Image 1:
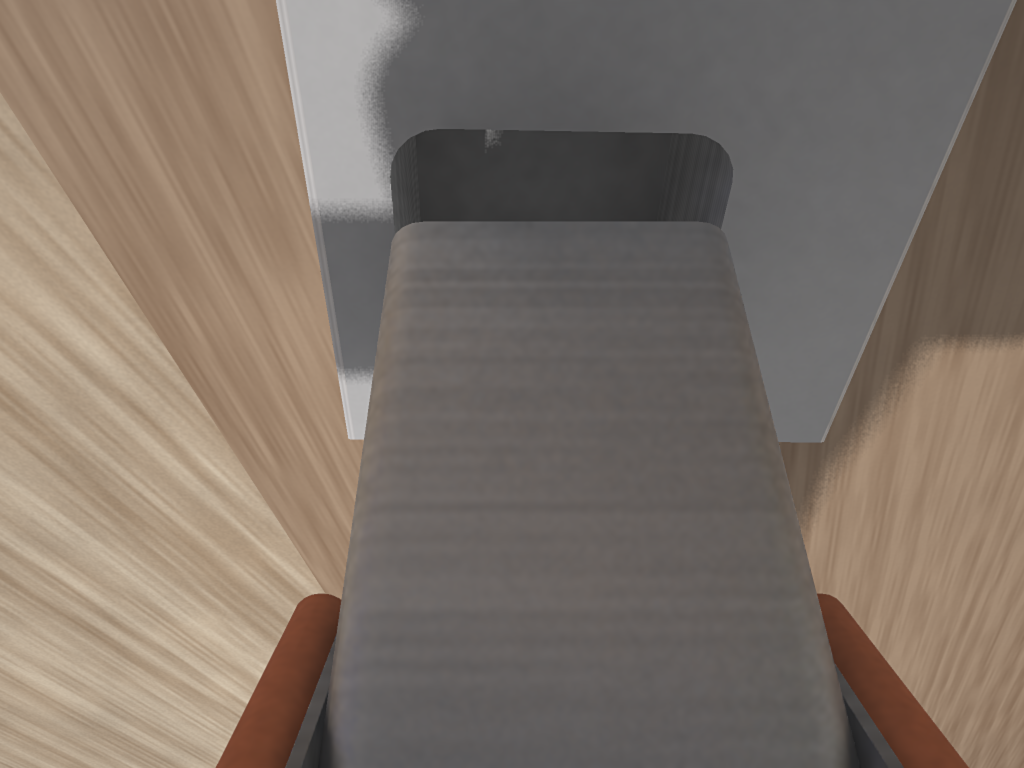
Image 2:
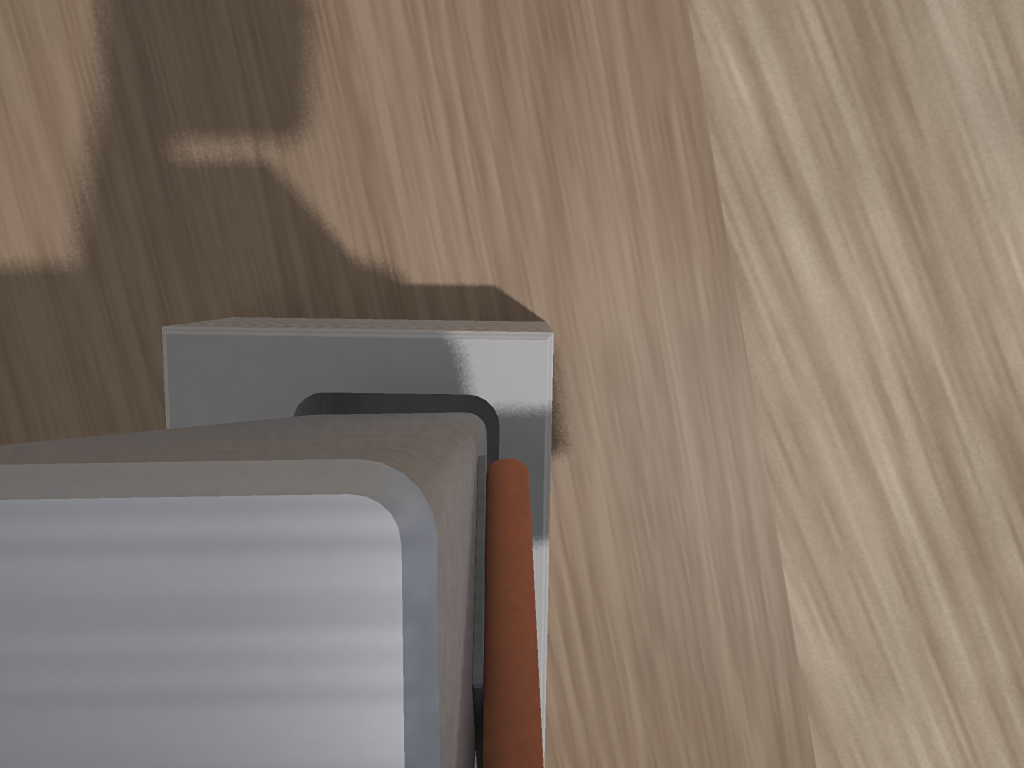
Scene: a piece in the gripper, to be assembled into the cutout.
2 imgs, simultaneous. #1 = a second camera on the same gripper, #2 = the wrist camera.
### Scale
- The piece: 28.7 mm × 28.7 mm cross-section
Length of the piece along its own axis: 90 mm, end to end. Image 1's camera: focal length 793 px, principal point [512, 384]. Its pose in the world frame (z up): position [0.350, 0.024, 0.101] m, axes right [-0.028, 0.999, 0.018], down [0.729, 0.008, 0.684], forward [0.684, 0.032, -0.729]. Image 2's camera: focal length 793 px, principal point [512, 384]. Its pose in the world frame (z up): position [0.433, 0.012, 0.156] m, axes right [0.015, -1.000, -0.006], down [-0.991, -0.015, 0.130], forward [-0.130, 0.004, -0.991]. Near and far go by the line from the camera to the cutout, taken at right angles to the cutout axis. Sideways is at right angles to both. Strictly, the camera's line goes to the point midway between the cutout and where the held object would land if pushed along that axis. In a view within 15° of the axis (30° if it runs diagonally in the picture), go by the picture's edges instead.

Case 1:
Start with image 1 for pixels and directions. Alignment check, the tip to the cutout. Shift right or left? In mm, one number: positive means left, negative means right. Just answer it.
-0.6
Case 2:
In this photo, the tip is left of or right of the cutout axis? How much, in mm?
Left, 0.6 mm
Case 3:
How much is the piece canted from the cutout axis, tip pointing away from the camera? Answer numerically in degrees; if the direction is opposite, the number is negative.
-8
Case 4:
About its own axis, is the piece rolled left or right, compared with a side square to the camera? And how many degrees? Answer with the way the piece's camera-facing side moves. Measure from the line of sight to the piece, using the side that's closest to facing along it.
Right, 4°
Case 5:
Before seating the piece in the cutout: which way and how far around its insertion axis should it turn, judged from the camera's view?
clockwise 2°
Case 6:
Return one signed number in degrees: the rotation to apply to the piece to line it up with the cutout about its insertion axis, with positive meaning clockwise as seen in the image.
2
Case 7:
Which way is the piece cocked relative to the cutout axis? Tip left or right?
Right
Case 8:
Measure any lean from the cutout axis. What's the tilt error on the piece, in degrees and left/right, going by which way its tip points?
2° right
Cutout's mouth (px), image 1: [554, 278]
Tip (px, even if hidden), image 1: [553, 328]
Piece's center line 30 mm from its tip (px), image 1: [566, 628]
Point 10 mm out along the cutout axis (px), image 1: [560, 339]
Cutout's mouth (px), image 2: [396, 494]
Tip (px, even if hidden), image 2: [392, 509]
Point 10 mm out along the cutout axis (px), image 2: [386, 512]
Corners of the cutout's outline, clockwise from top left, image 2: [292, 391], [499, 395], [497, 594], [296, 590]
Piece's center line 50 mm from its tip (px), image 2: [310, 591]
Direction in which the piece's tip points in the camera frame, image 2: [-0.01, 0.02, 1.00]
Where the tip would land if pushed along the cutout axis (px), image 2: [400, 494]
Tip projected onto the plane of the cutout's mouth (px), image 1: [549, 278]
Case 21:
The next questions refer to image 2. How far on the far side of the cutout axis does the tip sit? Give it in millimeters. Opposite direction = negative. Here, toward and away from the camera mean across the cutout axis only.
-0.3
